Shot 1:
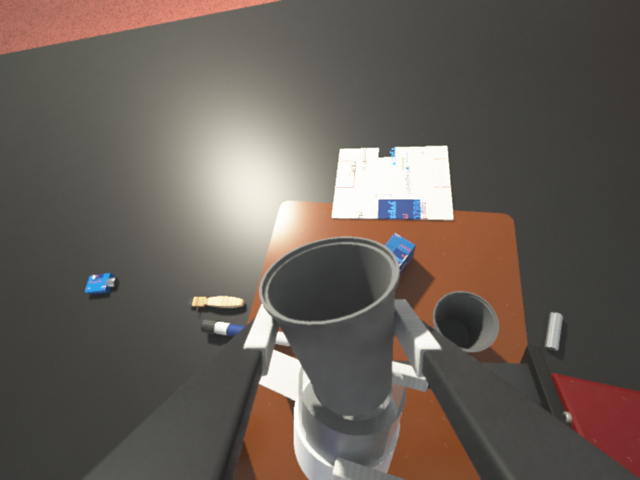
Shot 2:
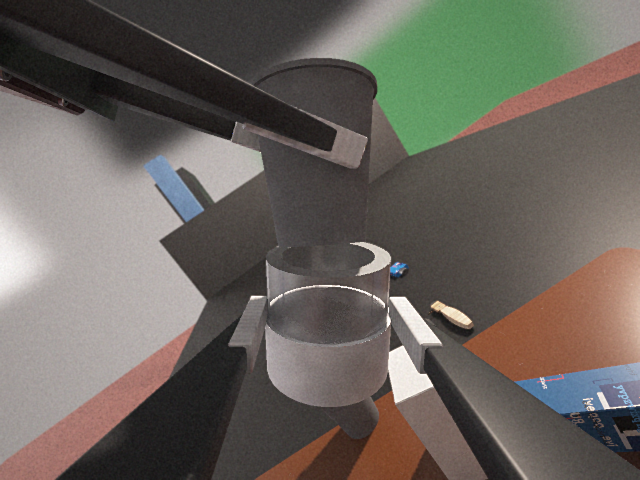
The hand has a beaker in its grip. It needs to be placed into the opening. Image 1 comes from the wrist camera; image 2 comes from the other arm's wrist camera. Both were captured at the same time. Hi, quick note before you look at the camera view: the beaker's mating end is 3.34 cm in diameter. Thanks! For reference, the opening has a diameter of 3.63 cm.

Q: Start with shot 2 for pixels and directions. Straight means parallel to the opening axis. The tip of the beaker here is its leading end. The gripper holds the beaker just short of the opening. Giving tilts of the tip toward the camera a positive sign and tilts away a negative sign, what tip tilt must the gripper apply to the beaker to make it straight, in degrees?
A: -14°
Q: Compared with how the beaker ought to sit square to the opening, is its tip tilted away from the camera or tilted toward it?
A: Toward it
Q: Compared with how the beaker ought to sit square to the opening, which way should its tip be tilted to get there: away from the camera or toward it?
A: Away from the camera
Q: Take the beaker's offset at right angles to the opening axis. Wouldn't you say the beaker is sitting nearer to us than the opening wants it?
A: Yes
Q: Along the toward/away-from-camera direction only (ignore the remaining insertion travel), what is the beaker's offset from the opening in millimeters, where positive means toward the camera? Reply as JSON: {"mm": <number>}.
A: {"mm": 0.8}
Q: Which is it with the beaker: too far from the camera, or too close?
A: Too close to the camera, 0.8 mm.
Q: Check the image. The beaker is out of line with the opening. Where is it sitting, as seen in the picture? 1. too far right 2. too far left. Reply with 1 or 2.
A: 2
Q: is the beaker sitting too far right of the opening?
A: no
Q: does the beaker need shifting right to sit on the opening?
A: yes
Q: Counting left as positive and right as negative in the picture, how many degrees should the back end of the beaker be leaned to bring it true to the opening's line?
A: -4°
